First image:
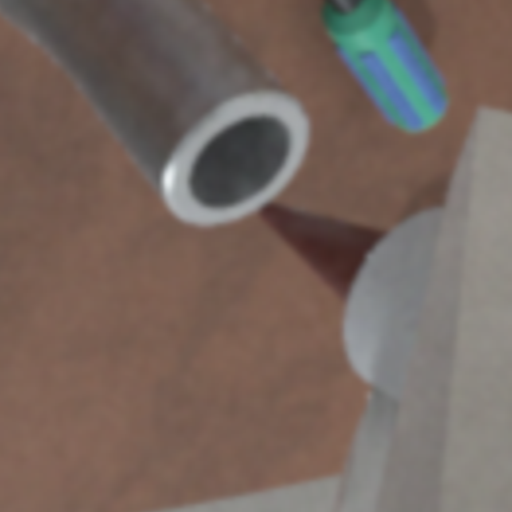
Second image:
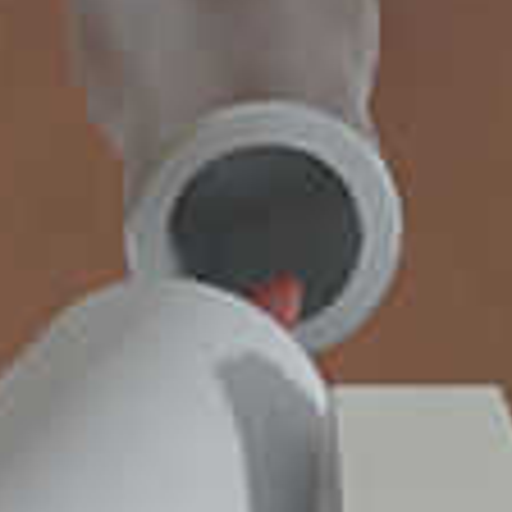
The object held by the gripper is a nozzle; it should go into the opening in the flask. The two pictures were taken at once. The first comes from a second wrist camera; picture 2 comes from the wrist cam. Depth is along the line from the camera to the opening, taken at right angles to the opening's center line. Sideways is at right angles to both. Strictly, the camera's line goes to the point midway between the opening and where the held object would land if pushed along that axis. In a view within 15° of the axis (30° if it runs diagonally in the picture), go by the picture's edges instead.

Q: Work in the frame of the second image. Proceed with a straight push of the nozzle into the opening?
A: No. Swing the nozzle's tail end 18° right and 4° to the far side, pivoting on its leading end. Shift the nozzle 0.8 mm to the near side. Then slide it straight in.

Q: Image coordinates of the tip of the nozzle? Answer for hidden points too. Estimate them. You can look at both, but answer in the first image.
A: [267, 210]

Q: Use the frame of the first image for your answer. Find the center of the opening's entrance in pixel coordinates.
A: [240, 162]

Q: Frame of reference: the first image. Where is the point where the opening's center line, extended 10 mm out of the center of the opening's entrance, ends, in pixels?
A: [307, 237]

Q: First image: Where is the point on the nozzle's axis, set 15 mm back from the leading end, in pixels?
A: [386, 278]

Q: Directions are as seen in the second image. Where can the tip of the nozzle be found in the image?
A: [284, 289]

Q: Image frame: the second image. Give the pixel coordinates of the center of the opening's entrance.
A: [264, 239]

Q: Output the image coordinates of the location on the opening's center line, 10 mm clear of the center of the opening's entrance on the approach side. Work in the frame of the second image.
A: [277, 309]

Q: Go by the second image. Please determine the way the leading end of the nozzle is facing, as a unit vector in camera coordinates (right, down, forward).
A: [0.32, -0.46, 0.83]

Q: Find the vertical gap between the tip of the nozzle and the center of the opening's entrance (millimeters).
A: 5.5 mm

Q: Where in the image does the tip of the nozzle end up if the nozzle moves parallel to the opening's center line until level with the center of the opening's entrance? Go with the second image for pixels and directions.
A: [277, 252]

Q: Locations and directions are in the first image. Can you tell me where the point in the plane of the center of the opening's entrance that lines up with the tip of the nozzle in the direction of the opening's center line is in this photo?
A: [232, 170]
